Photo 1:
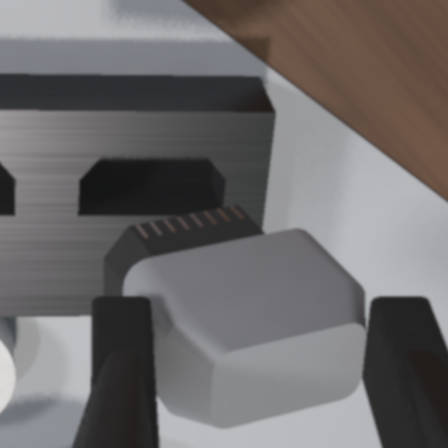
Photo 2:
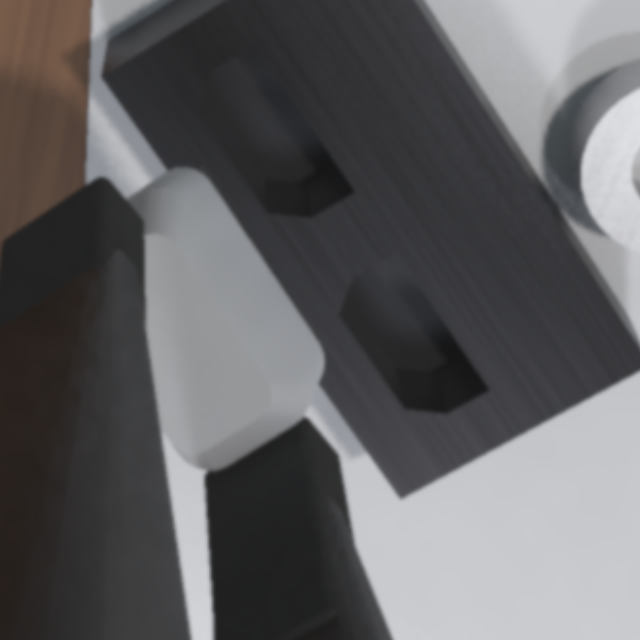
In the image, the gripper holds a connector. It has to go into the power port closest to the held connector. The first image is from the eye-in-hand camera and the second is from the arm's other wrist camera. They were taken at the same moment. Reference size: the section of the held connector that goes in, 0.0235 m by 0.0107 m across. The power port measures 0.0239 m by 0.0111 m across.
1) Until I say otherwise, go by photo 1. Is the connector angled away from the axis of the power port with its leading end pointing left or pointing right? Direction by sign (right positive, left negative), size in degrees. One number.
-16
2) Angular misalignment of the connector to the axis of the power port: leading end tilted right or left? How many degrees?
Left, 16°
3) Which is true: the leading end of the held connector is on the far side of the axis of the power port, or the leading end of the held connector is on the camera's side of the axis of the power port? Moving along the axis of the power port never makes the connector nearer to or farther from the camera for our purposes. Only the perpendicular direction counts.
Camera's side
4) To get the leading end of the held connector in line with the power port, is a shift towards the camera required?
No
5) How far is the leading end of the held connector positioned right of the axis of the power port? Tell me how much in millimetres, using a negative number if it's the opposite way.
2.0
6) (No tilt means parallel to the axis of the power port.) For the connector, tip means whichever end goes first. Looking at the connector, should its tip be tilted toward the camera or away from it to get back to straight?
away
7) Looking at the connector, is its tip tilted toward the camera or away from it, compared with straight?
toward
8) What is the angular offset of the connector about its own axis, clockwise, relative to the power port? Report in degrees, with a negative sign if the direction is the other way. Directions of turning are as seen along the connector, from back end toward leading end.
-3
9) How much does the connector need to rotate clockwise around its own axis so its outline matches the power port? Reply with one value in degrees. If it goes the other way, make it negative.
3
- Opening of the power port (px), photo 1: (152, 186)
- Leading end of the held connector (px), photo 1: (181, 247)
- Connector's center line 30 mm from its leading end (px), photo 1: (283, 369)
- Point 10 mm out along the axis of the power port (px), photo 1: (160, 216)
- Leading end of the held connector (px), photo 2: (222, 276)
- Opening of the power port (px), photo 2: (269, 141)
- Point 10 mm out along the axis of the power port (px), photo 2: (271, 171)
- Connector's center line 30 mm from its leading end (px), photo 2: (175, 340)
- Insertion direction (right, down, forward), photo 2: [0.05, -0.33, 0.94]
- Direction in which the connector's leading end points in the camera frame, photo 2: [0.20, -0.09, 0.98]
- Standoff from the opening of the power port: 31.4 mm
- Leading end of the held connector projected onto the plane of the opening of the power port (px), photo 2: (222, 169)
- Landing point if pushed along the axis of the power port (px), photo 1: (155, 146)
